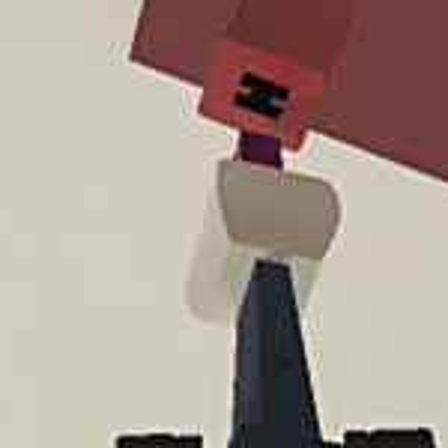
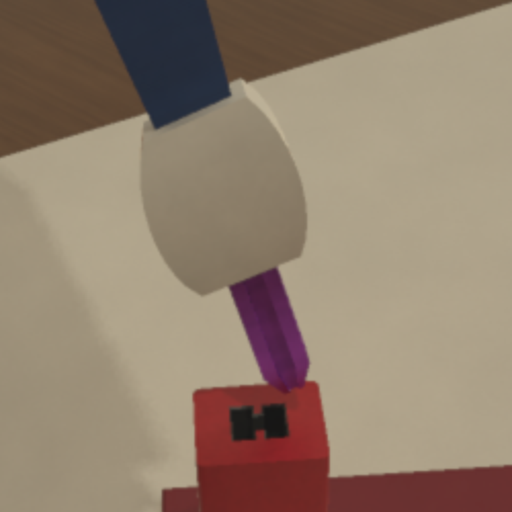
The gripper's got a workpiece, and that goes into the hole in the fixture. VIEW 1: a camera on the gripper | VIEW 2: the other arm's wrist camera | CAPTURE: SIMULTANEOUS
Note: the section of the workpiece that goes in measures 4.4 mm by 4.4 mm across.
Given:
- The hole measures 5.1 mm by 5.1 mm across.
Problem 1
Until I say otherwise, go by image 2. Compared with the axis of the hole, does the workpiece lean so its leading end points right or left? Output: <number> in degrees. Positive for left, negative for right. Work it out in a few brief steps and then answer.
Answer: Leading end at (293, 386)
30 mm back along its center line: (174, 59)
If it were straight, that would be at (295, 50)
The difference has a component of 123.6 px left
At about 12.94 px/mm, that's 123.6 / 12.94 = 9.6 mm
Its back end leans asin(9.6 / 30) = 19° that way, so its leading end points right
So: -19
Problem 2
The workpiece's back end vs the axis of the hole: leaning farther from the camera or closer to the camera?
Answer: Farther
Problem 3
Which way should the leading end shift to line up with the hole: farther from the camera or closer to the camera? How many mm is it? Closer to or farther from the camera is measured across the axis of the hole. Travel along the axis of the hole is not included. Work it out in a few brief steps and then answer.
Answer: Image 2: leading end at (293, 386), hole at (258, 421)
Image 1: leading end at (254, 139), hole at (261, 97)
Let g be the gap along the axis, d the offset away from image 2's camera, and s the offset to the right in image 2
s ≈ 3.3 mm
In image 2 it looks 3.1 mm out along the axis: 0.81 g + 0.59 d - 0.01 s = 3.1
In image 1 it looks 0.9 mm across the axis (right is positive): 1.0 d - 0.08 s = 0.9
Solving: g = 3.0 mm, d = 1.2 mm
So: Closer, 1.2 mm
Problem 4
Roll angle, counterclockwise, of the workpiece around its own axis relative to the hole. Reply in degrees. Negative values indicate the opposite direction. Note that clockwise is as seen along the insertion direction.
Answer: 3
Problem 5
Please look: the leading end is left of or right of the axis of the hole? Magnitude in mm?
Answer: Right, 3.3 mm
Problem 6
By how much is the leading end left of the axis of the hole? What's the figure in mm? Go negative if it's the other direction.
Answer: -3.3
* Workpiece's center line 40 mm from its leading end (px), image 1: (269, 409)
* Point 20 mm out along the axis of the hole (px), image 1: (208, 235)
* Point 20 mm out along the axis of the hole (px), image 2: (255, 223)
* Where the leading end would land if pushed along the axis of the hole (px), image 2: (293, 413)
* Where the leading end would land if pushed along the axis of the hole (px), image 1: (261, 120)
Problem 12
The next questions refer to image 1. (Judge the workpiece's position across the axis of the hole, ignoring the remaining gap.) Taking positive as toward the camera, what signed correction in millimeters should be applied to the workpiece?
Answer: +3.3 mm
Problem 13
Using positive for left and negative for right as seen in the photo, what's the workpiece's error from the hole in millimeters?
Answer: -0.9 mm
